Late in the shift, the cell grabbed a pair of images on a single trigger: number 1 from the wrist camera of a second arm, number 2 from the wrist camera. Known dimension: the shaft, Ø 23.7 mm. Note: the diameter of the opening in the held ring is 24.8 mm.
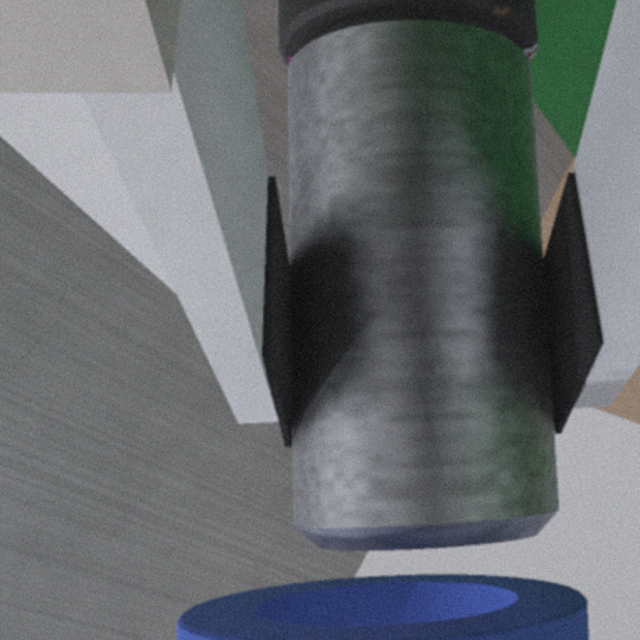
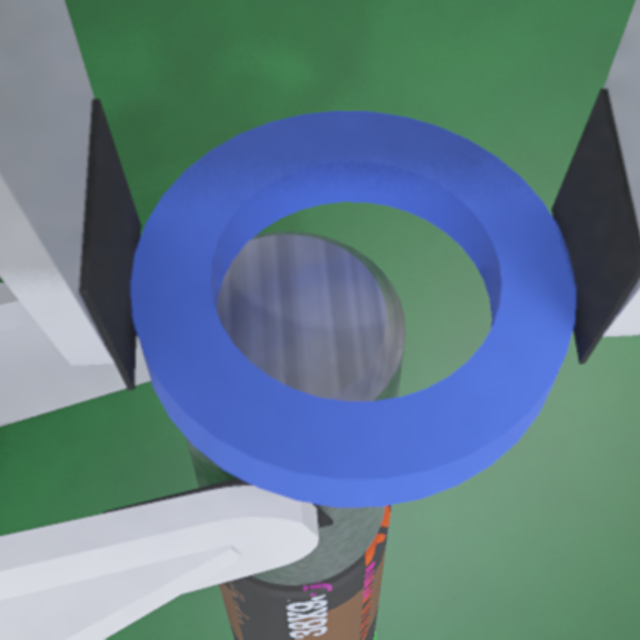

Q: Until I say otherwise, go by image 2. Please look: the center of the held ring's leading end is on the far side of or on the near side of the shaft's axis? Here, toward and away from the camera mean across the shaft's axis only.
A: Near side
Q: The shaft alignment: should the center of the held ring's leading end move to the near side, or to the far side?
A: Far side
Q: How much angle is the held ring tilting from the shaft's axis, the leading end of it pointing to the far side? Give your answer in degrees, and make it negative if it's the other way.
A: 1.0
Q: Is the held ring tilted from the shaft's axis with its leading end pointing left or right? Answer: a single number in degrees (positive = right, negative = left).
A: -0.8
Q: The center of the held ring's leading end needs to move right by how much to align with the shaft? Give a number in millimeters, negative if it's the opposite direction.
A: -7
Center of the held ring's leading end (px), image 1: (387, 600)
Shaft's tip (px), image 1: (428, 538)
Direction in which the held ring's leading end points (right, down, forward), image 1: [-0.03, -0.98, 0.17]
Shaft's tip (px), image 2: (284, 315)
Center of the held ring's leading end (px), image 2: (355, 308)
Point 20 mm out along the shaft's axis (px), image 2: (275, 179)
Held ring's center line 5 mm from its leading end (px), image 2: (357, 277)
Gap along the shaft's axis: 6 mm
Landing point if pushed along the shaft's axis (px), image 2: (354, 343)
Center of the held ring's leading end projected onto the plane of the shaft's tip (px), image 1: (385, 536)
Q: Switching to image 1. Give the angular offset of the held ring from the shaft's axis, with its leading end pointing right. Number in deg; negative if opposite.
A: 1.0
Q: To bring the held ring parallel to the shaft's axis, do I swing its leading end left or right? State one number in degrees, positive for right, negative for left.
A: -1.0
